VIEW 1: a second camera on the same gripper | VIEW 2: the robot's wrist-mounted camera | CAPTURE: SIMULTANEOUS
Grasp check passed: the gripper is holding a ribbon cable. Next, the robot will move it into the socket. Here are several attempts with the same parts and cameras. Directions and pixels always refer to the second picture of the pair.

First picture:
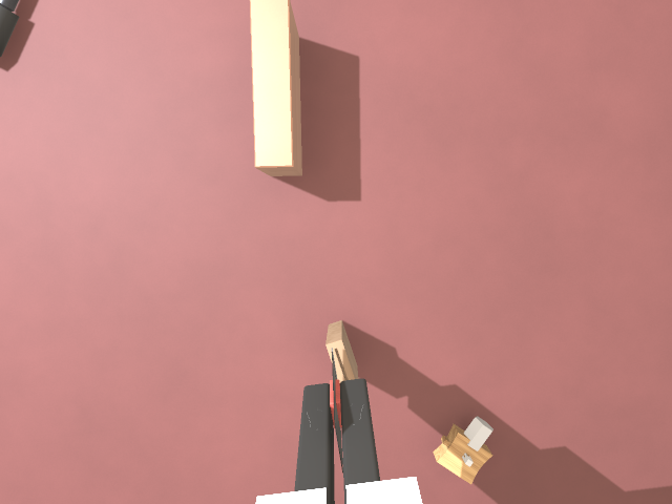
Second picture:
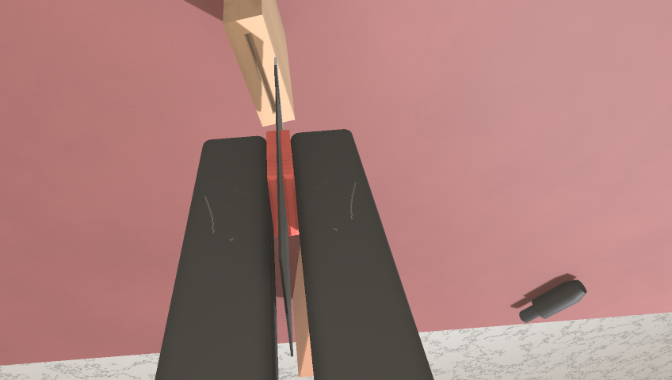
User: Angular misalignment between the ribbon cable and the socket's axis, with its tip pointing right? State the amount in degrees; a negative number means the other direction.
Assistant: 1.6
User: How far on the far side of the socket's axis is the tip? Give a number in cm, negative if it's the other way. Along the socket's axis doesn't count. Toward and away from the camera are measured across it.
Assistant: 0.32
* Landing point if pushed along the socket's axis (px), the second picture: (278, 87)
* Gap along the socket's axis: 0.52 cm

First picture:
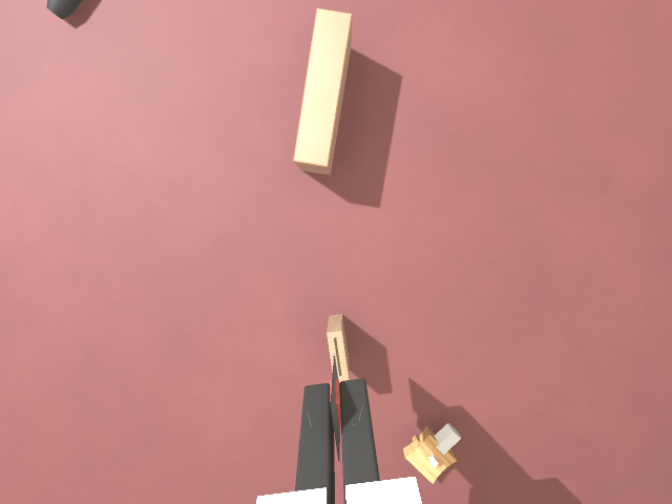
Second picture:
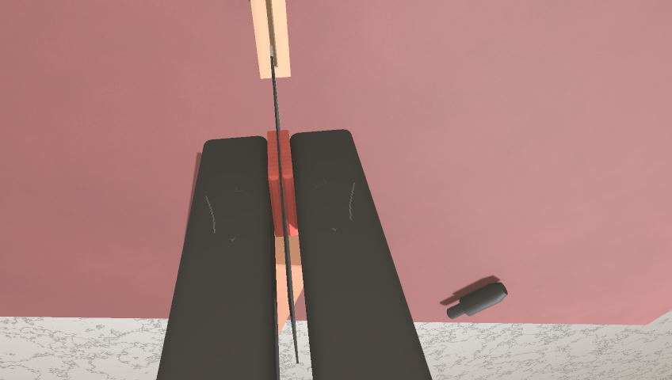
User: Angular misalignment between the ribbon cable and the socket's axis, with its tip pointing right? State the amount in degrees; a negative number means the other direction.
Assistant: 0.0
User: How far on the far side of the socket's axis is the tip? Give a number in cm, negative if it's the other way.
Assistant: 0.00
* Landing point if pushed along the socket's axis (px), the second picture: (270, 30)
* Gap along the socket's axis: 2.47 cm

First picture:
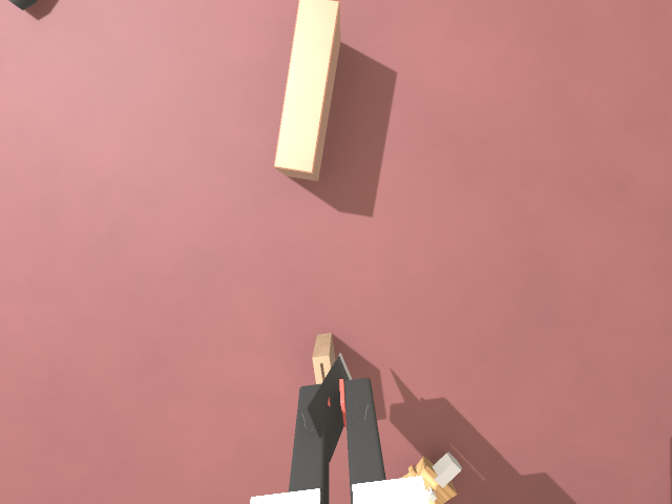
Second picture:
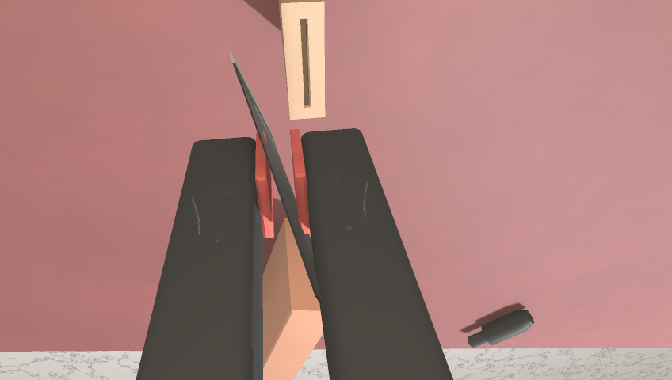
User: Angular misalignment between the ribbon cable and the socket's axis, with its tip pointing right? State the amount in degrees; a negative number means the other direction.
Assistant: -11.6
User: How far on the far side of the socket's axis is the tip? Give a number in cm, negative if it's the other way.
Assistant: 0.50
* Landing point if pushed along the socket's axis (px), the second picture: (249, 88)
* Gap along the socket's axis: 0.07 cm

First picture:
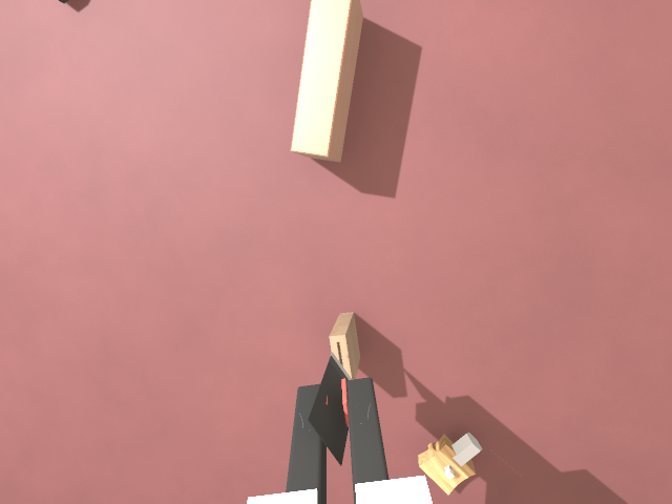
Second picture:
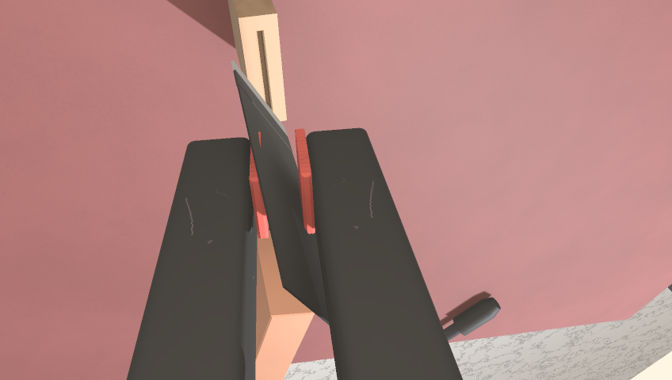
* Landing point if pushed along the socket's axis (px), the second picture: (254, 76)
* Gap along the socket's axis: 0.87 cm

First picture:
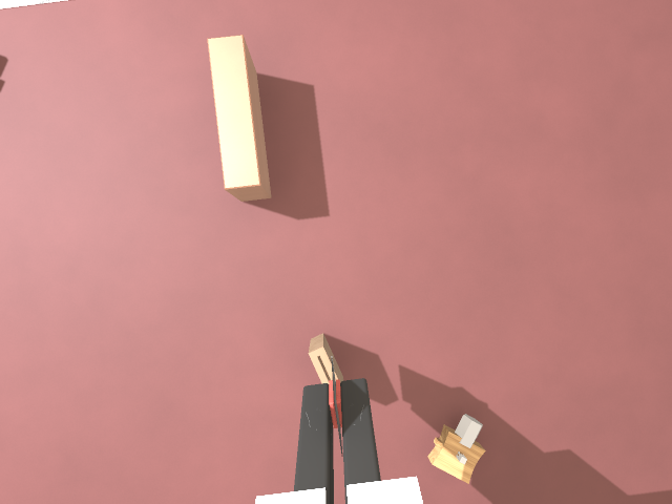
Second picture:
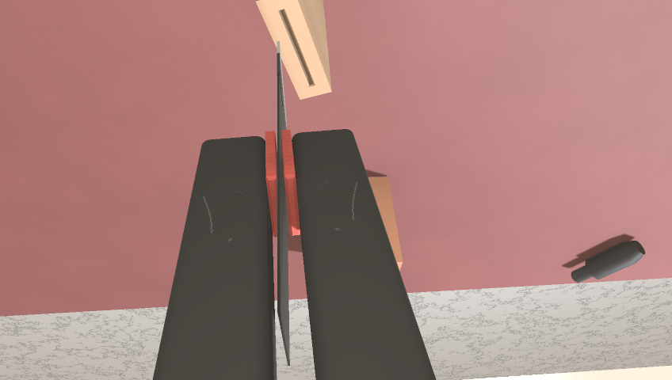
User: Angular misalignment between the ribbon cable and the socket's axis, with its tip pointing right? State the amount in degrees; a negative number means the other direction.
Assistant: -0.4
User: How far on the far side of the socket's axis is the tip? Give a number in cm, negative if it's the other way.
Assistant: 0.15
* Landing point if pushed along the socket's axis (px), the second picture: (281, 56)
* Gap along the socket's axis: 0.91 cm

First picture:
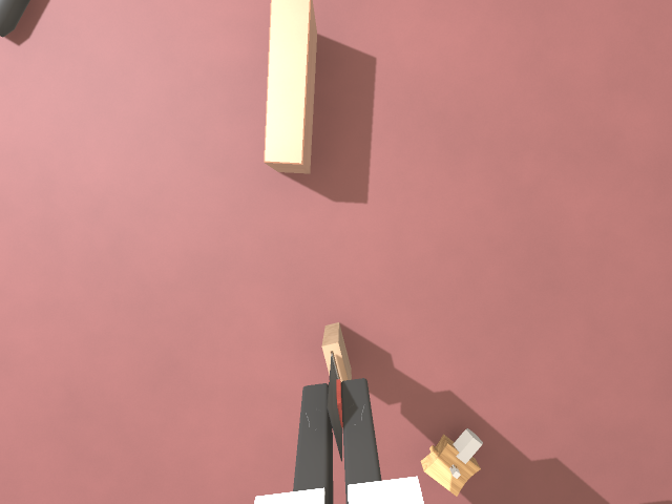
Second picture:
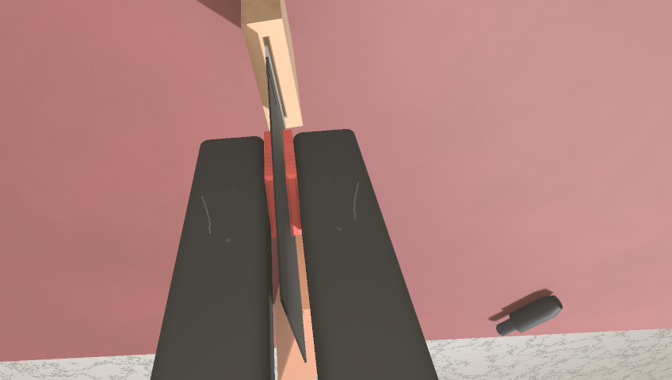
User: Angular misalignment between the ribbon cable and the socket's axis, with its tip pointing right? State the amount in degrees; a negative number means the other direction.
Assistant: 0.0
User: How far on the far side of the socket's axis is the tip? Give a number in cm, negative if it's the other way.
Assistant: 0.01
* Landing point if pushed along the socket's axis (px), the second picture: (275, 80)
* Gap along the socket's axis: 0.26 cm
